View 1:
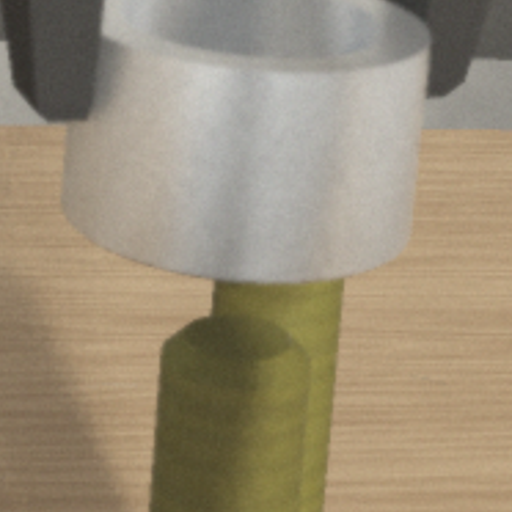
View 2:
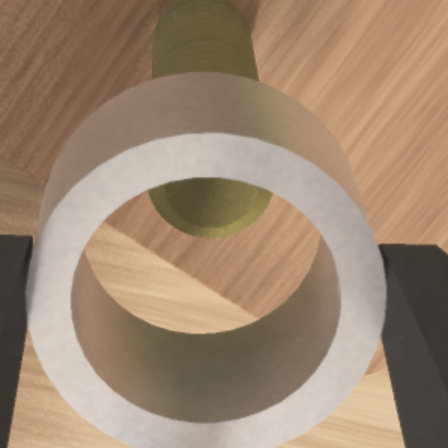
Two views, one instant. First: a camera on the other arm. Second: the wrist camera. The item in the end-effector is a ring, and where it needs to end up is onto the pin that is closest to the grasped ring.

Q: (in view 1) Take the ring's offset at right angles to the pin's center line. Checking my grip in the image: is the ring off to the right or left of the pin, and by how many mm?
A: Left, 1 mm
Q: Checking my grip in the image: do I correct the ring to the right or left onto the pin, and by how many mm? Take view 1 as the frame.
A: Right, 1 mm
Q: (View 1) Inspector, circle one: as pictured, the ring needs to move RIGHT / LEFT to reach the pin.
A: Right
